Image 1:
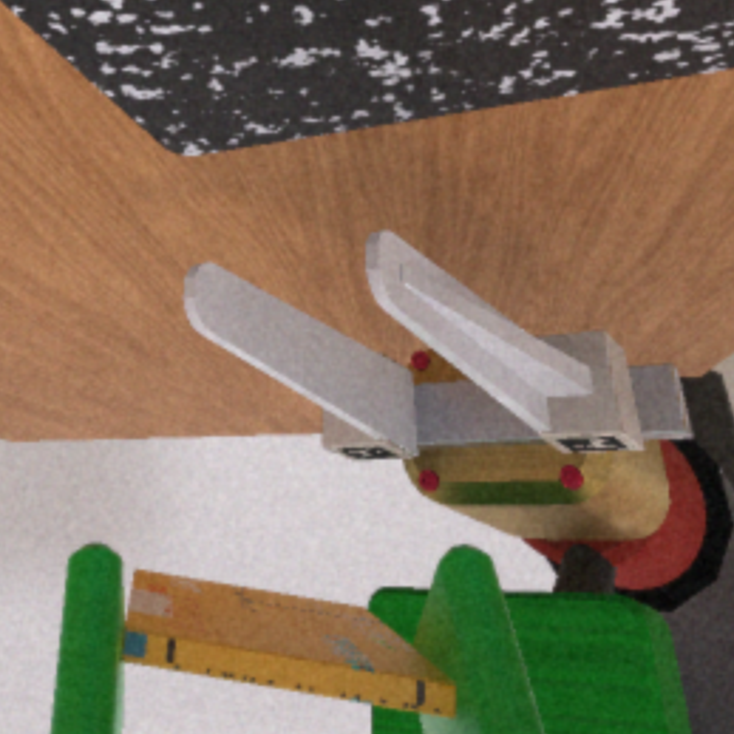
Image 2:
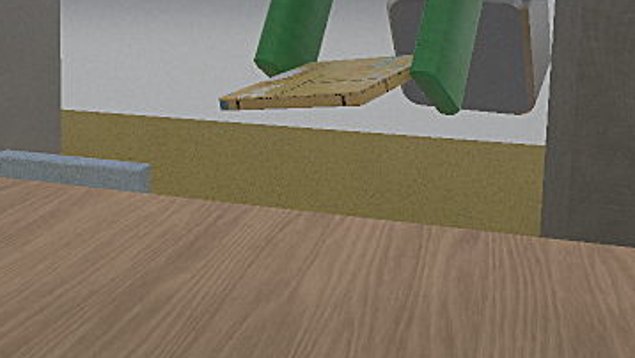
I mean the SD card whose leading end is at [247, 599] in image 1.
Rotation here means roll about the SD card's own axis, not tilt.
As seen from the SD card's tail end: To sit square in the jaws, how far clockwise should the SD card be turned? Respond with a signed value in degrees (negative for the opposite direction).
-8
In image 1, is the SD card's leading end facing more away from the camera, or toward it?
Away
